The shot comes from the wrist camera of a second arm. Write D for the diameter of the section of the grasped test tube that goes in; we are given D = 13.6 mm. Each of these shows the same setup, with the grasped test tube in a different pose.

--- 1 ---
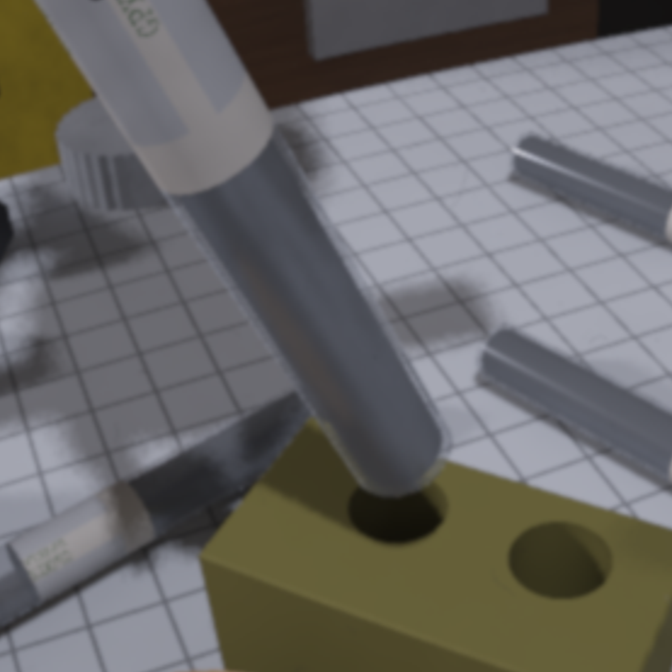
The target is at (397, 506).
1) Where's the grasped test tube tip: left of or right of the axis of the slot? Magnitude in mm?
right, 1.4 mm
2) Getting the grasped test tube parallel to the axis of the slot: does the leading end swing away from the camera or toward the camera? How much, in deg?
toward, 6°
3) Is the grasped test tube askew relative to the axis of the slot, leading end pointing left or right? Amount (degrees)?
right, 20°

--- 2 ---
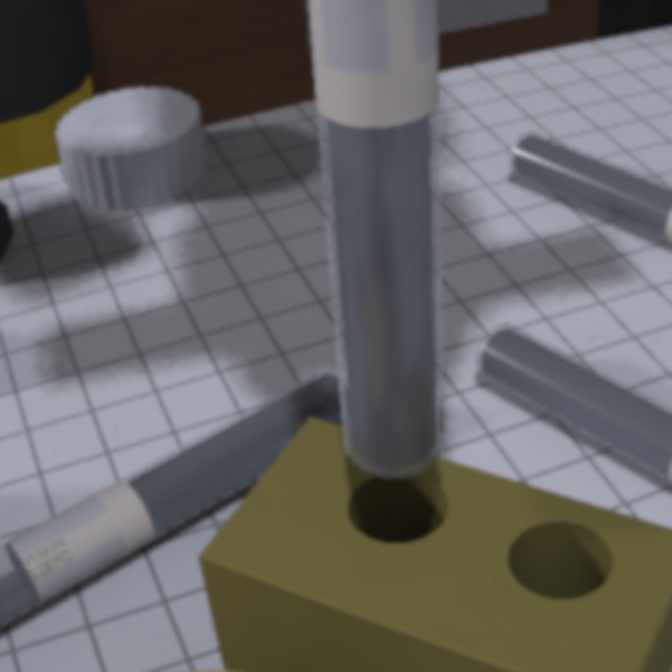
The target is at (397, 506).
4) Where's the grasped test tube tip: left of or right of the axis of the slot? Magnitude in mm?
0.0 mm
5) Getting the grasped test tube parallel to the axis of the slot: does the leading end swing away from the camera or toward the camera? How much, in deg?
0°
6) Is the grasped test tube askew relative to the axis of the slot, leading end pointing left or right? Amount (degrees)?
0°

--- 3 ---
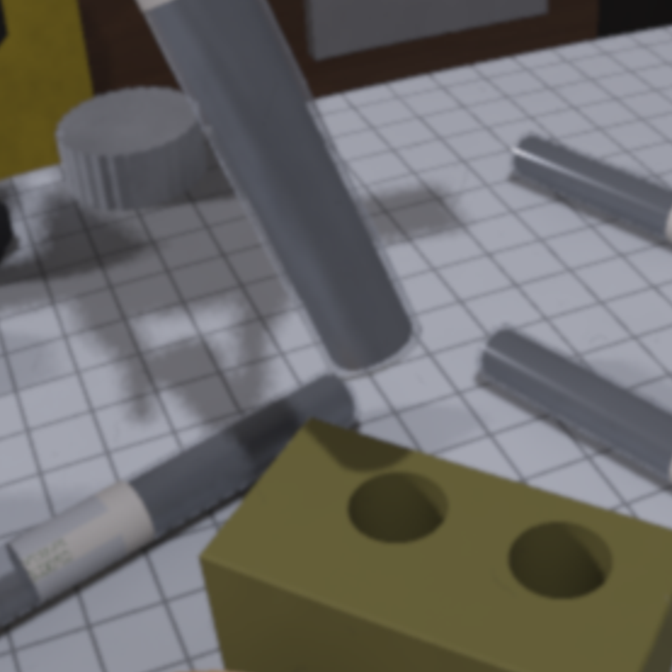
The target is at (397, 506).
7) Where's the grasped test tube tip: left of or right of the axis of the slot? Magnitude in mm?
left, 1.6 mm
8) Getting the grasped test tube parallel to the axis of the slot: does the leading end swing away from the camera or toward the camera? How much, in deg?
away, 14°
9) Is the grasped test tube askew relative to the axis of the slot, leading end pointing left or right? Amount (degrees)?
right, 21°

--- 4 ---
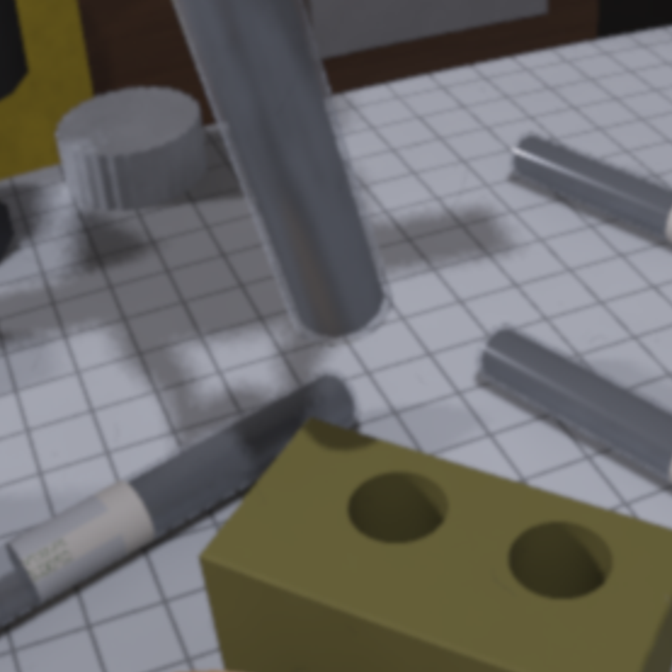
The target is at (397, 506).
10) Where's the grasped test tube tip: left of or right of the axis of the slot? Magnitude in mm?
left, 5.6 mm
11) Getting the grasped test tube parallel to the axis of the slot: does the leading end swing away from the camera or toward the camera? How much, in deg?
toward, 2°
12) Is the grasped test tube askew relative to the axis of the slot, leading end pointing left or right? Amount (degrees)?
right, 11°

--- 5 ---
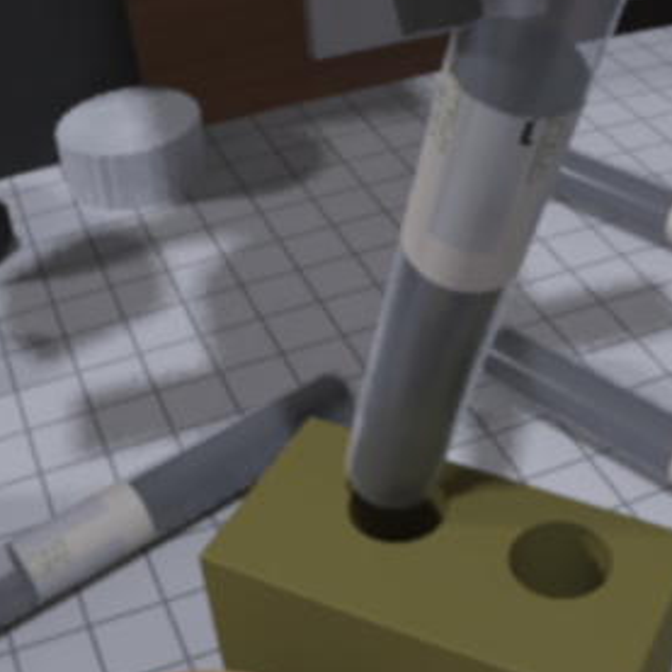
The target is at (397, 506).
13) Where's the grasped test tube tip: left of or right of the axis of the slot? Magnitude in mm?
left, 0.7 mm
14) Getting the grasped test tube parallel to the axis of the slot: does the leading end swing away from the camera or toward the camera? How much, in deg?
toward, 19°
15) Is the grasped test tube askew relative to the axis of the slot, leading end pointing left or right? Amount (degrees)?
left, 10°

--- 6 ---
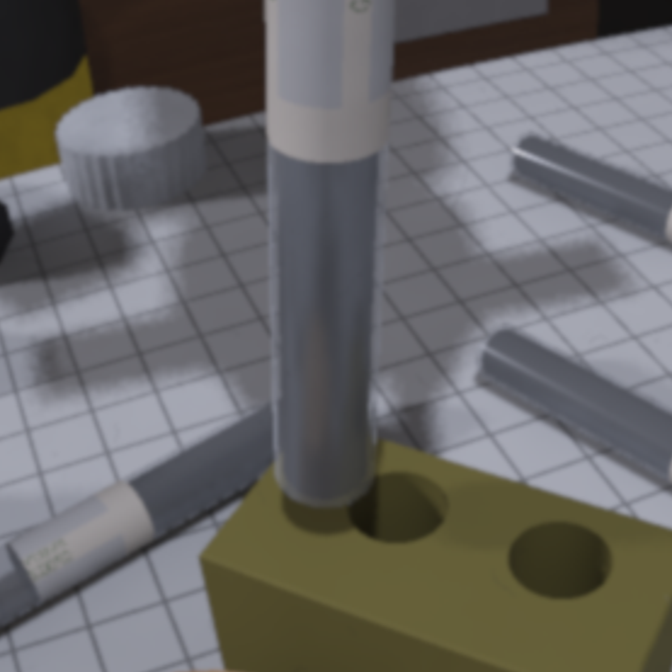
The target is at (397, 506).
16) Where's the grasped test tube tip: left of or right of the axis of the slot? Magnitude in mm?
left, 9.9 mm
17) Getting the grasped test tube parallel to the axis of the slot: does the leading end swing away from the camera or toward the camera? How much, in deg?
0°
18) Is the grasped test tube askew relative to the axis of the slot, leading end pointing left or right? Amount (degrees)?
left, 4°
